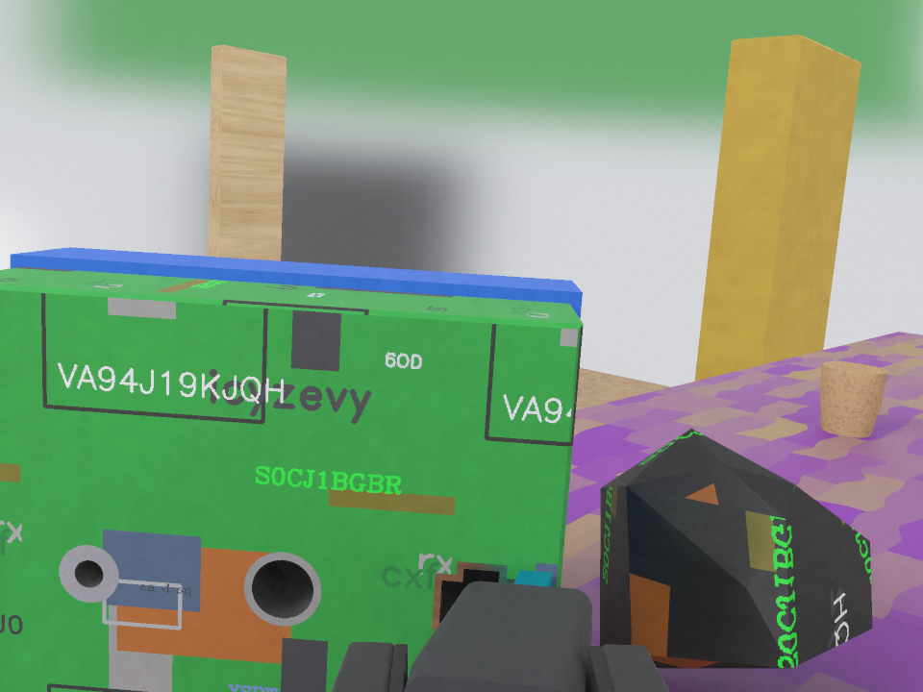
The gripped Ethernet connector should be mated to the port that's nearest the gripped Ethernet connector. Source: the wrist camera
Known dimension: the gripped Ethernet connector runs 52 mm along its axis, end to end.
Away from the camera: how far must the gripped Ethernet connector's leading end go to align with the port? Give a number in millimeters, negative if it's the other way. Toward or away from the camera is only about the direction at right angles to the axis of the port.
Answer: 0
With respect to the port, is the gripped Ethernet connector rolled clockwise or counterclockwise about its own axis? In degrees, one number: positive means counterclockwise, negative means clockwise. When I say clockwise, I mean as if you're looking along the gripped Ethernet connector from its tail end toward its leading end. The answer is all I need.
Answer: 3
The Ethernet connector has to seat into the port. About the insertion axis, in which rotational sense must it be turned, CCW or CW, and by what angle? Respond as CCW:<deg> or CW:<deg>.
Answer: CW:3
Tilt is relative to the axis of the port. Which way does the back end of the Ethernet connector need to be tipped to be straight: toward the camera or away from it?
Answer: The back end needs to be tipped away from the camera.
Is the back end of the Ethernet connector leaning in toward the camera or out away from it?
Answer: toward
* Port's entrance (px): (479, 604)
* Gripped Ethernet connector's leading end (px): (535, 606)
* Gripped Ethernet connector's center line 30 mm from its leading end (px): (512, 672)
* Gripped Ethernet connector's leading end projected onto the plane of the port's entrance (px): (534, 602)
